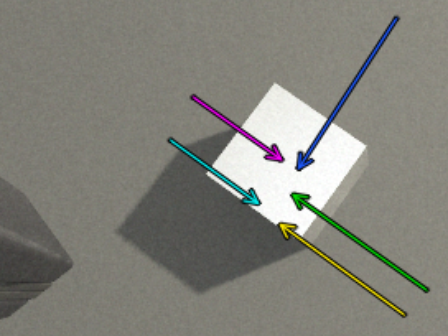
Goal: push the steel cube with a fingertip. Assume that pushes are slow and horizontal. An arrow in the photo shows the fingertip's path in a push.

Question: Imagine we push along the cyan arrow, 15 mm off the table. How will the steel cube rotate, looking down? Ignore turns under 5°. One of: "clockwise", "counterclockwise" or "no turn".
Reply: counterclockwise
